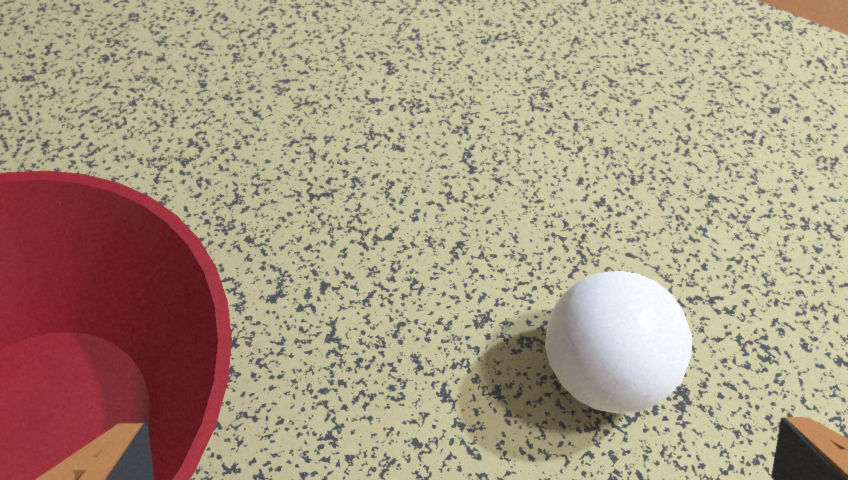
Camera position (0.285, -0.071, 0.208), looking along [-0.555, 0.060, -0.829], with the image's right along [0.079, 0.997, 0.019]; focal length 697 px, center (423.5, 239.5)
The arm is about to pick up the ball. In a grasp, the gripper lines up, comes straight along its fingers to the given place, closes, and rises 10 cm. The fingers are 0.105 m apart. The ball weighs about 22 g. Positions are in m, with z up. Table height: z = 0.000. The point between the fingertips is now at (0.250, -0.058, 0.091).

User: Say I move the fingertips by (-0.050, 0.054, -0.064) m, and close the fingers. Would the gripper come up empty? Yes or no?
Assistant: No
